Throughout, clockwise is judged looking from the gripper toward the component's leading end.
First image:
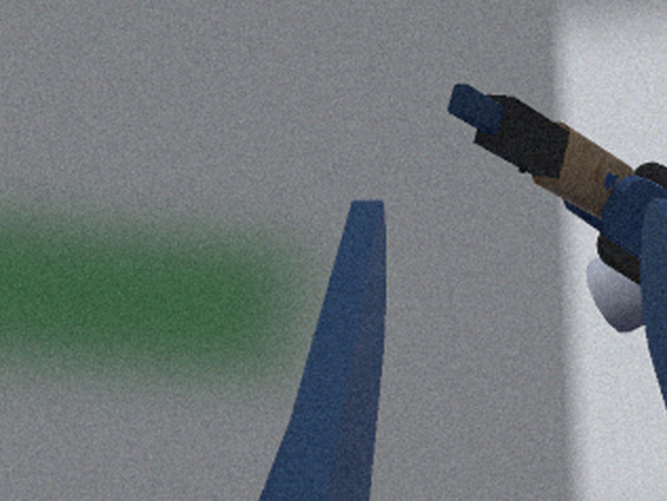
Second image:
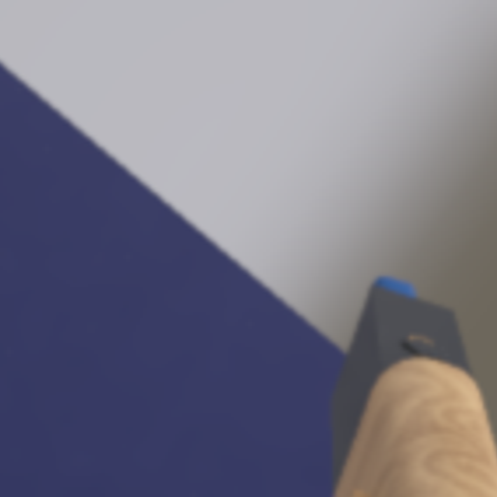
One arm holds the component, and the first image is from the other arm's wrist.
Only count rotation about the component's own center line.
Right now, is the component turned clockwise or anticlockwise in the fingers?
clockwise
